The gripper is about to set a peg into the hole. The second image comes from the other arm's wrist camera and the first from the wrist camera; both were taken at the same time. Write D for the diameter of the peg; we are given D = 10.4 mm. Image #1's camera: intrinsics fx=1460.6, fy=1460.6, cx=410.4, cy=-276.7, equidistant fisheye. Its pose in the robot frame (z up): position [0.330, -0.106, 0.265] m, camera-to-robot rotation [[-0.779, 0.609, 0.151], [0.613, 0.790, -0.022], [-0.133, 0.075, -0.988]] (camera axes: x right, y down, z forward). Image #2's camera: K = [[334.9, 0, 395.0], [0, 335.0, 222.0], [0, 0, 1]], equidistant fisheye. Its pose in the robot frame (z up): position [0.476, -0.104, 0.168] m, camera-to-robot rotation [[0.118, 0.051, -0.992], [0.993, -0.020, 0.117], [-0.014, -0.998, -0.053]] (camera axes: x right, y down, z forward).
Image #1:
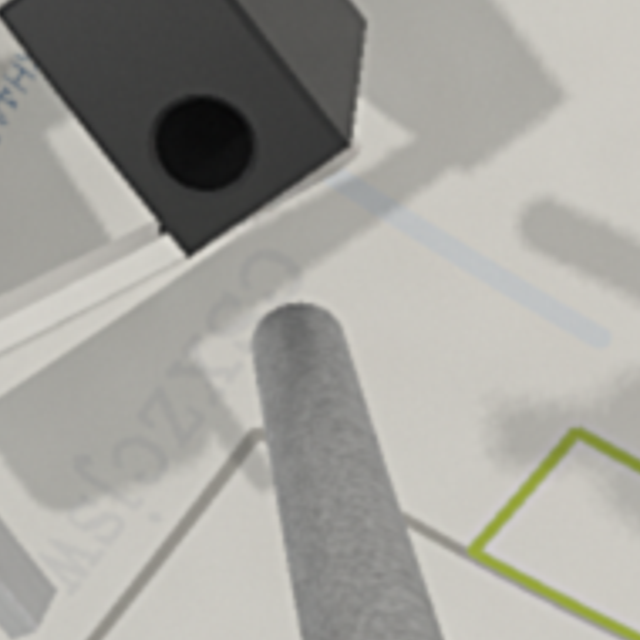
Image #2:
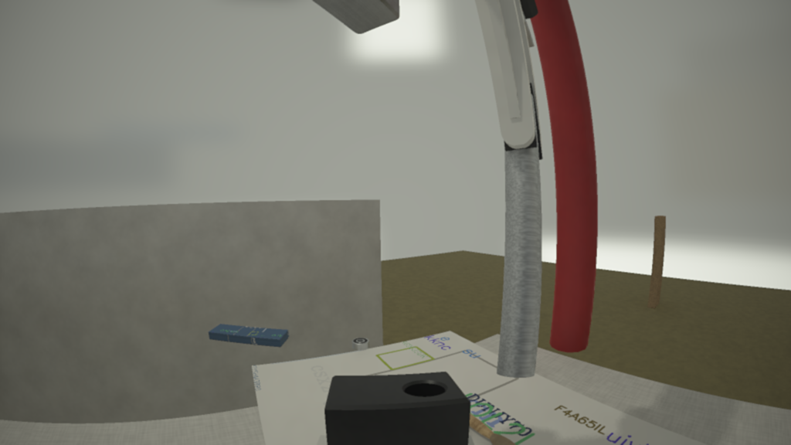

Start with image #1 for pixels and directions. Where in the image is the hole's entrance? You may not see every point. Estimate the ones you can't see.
(202, 147)

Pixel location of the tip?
(298, 344)

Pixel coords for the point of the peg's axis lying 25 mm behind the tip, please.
(324, 452)

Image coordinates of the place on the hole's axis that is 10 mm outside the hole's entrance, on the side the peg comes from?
(189, 174)

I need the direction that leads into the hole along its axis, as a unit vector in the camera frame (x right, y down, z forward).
[0.00, 0.00, 1.00]

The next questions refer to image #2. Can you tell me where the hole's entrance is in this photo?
(424, 388)

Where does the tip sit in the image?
(515, 373)

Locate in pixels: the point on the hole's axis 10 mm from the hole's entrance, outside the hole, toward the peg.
(425, 353)

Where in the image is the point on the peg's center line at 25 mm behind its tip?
(522, 282)

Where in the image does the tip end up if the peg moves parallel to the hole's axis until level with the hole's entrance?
(514, 384)

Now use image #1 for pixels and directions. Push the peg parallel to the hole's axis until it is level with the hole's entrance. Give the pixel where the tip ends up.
(300, 333)

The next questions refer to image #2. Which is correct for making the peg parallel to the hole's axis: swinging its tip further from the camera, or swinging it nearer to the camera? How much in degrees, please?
9° further

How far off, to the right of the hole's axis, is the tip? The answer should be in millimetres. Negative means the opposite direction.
24

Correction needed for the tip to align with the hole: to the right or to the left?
left

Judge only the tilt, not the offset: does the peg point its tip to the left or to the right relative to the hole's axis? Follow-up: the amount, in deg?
4° left

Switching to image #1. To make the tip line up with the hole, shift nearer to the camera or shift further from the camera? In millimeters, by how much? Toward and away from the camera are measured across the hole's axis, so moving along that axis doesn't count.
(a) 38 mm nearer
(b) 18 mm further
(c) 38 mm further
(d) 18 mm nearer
d

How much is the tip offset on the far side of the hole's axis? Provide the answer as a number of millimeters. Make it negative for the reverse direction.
18

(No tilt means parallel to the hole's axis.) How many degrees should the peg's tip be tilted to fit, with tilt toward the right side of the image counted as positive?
9°
